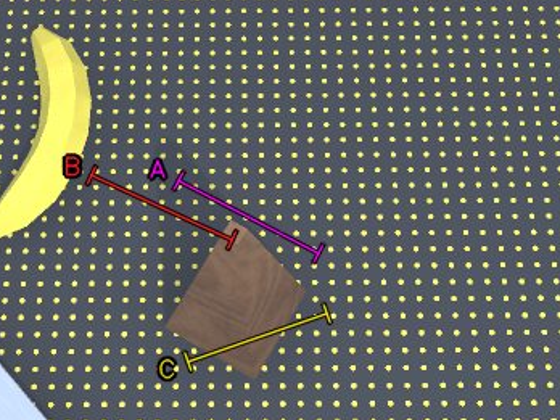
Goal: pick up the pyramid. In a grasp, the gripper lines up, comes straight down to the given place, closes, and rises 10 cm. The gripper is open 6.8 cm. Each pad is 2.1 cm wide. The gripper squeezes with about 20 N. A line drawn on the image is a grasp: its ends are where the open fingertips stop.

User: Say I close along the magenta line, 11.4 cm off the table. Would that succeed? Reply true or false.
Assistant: true
